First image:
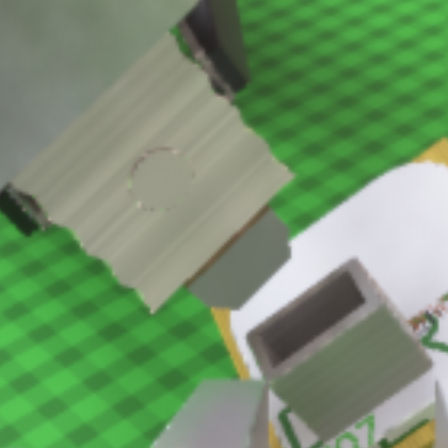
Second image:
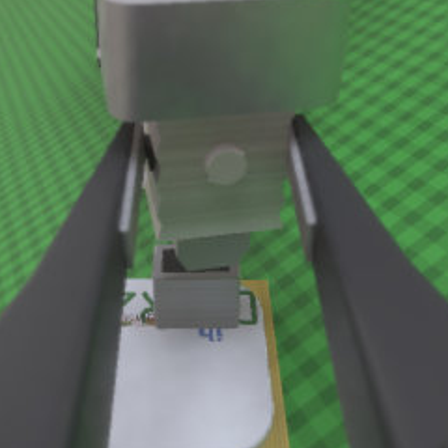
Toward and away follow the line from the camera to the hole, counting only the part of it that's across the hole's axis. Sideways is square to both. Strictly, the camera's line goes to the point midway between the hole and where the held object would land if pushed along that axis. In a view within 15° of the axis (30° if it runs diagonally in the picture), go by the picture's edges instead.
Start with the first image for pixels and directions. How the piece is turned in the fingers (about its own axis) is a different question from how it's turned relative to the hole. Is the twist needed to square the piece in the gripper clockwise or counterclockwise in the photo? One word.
clockwise
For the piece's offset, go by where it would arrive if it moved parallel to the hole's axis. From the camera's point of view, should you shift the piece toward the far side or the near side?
The near side
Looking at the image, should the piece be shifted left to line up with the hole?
No
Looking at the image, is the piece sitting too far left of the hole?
Yes
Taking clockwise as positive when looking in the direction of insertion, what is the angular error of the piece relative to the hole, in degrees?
-11°
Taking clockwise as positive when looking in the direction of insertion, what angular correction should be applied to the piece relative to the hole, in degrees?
11°
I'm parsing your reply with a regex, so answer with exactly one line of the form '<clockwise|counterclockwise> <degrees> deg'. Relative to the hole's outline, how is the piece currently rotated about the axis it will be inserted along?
counterclockwise 11 deg
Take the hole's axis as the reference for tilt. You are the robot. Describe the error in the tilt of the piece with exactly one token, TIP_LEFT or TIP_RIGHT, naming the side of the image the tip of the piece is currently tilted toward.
TIP_RIGHT
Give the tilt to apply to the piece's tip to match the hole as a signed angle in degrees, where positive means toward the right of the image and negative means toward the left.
-2°
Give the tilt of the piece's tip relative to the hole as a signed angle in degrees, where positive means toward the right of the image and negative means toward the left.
+2°
